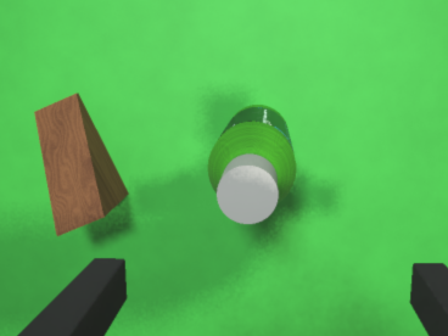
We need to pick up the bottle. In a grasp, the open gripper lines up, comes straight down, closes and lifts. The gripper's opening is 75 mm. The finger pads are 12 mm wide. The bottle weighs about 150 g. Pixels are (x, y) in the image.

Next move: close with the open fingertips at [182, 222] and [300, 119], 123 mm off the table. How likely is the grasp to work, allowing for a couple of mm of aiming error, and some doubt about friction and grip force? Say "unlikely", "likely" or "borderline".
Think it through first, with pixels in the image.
Way in: clear.
The fingers overlap it by 6 mm from their tips.
Width at the pads: 26 mm
Once gripped, the pads press on it about 20° from head-on.
Weight: about 150 g
Center of mass: [254, 152], 10 mm horizontally from the middle of where it's gripped
The pads can hold that.
Answer: likely
